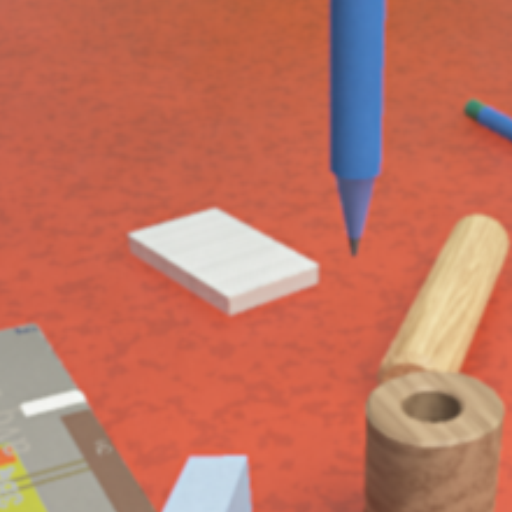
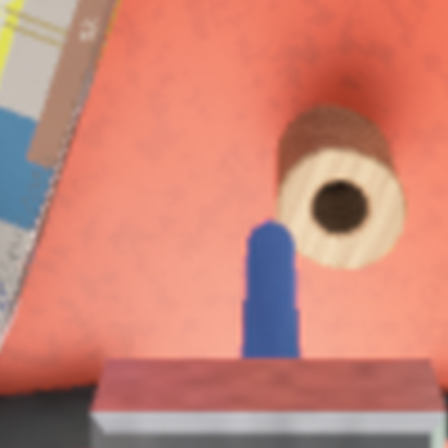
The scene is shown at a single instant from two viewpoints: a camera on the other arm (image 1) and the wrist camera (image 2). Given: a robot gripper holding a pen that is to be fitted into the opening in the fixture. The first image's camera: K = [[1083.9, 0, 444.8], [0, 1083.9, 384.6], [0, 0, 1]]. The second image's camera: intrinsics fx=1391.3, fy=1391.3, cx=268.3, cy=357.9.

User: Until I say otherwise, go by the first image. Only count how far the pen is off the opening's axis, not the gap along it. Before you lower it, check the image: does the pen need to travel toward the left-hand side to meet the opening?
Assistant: No
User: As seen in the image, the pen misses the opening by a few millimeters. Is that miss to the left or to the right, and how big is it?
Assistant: To the left, 14.7 mm
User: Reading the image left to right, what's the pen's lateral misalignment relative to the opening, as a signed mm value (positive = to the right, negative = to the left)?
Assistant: -14.7 mm
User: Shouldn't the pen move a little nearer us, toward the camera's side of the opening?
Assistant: No
